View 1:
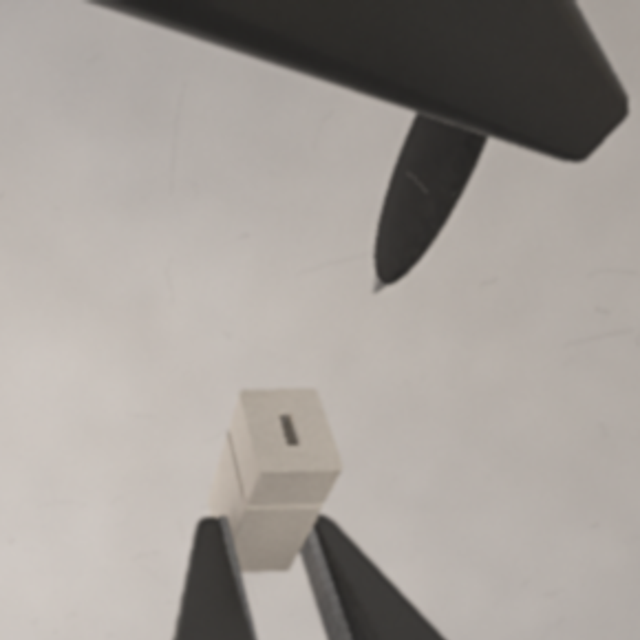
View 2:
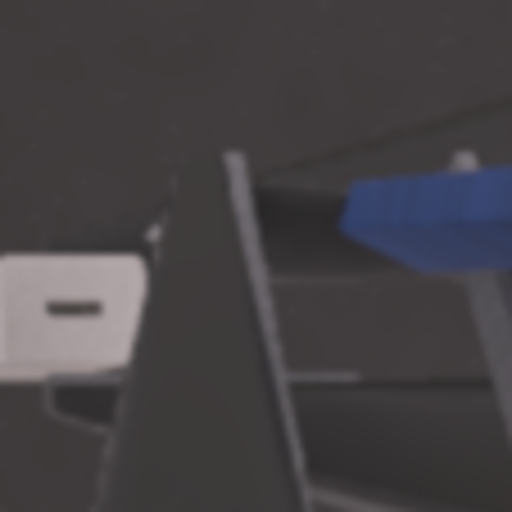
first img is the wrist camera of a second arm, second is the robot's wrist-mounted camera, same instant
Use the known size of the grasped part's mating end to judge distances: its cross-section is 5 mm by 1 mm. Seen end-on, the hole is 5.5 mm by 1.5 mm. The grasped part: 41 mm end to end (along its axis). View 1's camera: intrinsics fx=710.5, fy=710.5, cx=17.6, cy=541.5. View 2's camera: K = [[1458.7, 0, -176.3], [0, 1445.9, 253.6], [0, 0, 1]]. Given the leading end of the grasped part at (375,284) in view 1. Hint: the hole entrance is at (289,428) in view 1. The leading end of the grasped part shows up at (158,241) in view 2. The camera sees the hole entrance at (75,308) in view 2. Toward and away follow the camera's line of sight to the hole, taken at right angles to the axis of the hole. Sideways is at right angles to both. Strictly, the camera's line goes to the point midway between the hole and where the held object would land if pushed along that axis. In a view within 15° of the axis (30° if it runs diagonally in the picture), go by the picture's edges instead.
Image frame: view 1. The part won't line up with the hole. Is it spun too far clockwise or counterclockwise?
It's spun 18° too far clockwise.

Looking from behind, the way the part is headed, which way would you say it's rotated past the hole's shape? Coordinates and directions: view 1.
Clockwise.

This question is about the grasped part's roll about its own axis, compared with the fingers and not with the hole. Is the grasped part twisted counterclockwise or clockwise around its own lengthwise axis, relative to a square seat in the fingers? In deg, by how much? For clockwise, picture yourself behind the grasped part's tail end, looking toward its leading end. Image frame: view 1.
Clockwise, 20°

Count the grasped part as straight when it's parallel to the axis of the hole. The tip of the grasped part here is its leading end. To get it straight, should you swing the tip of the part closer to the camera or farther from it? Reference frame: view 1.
closer

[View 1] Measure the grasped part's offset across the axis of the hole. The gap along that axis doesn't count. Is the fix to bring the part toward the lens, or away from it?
Toward the lens, 1.5 mm.

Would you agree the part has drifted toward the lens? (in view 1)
No
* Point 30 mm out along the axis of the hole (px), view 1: (380,201)
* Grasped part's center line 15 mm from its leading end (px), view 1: (433,164)
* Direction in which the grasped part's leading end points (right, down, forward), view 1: [0.15, 0.33, 0.93]
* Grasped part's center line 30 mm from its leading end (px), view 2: (453,223)
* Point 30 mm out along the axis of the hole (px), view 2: (207,260)
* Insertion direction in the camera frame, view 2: [-0.17, 0.16, 0.97]
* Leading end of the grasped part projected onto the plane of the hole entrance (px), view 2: (73,277)
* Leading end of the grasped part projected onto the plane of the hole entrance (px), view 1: (312,427)

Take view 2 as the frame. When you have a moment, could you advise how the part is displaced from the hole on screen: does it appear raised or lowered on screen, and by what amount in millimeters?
Raised, 2.8 mm

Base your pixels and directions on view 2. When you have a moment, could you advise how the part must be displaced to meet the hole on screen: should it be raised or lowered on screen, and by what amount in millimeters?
Lowered, 2.8 mm
